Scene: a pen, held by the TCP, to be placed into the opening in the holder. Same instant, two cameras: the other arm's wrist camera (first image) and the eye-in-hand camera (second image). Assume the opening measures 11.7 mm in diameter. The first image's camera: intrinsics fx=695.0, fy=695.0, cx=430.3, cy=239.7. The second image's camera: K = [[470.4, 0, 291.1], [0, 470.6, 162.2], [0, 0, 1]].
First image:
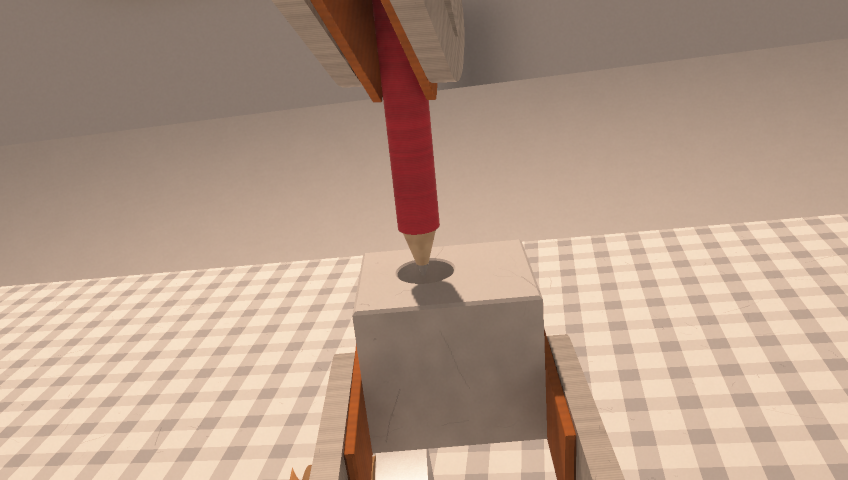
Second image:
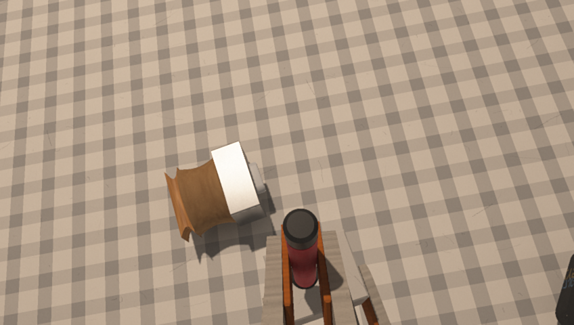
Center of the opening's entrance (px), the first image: (425, 270)
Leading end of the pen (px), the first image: (423, 274)
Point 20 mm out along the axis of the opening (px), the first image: (416, 177)
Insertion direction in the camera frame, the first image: [0.09, 0.92, 0.38]
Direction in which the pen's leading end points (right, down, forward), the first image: [0.09, 0.92, 0.38]
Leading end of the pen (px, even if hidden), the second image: (305, 280)
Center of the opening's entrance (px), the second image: (304, 274)
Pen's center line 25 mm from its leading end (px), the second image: (304, 269)
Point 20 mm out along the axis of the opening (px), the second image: (303, 265)
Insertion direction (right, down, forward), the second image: [0.04, 0.38, 0.93]
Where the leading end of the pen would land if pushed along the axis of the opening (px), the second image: (305, 280)
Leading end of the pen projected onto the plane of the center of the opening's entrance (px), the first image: (423, 275)

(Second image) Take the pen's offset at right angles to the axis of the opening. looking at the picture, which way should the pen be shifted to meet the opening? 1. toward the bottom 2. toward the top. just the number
2

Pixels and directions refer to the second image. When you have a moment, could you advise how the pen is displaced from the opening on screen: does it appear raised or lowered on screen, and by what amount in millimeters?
Lowered, 2.3 mm
